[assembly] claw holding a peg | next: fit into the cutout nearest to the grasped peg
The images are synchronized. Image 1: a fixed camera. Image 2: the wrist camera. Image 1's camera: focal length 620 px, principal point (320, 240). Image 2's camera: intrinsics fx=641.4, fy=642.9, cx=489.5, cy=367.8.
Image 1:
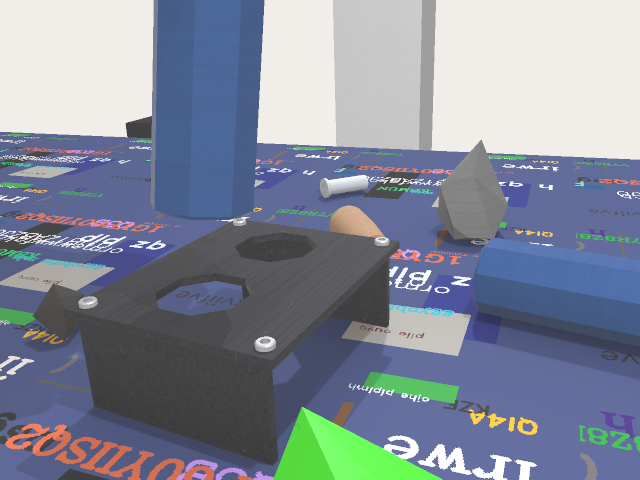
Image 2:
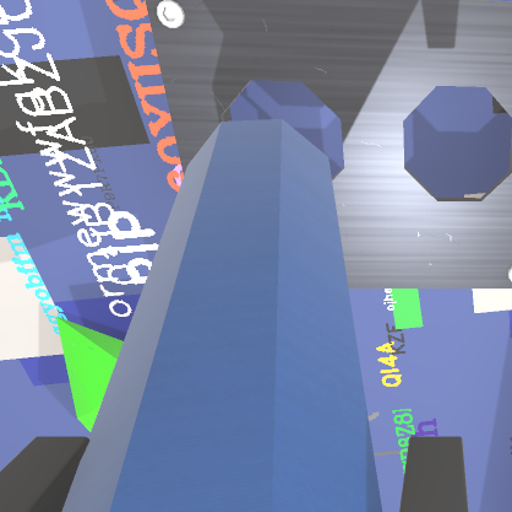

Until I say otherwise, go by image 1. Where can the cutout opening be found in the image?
(203, 292)
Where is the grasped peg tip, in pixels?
(201, 210)
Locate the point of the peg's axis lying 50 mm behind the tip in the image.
(207, 48)
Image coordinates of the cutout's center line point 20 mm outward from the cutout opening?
(197, 237)
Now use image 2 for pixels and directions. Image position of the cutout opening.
(284, 143)
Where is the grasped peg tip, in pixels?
(264, 186)
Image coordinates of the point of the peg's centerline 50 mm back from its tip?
(257, 289)
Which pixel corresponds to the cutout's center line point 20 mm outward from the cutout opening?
(269, 164)
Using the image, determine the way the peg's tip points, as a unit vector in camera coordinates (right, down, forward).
[-0.25, -0.58, 0.78]
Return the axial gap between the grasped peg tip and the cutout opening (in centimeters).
2.92 cm
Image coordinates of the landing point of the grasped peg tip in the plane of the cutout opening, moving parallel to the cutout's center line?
(286, 152)
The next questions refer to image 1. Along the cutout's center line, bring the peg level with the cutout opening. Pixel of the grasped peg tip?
(210, 293)
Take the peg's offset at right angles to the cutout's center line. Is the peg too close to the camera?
Yes.
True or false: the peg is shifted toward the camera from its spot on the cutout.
True
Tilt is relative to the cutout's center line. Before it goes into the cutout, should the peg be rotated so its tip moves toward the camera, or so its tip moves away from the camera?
It should be rotated so its tip moves away from the camera.
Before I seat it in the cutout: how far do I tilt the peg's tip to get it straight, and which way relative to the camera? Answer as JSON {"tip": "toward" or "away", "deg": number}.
{"tip": "away", "deg": 5.6}
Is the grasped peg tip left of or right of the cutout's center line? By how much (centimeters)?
right, 0.20 cm
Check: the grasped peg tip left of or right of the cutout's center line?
right
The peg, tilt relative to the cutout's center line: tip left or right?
left
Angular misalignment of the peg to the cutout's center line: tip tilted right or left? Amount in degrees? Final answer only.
left, 7.6 degrees
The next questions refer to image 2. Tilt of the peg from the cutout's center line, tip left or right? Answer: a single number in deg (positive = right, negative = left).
-9.0
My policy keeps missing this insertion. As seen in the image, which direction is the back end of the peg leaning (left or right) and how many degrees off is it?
Right, 9.0 degrees
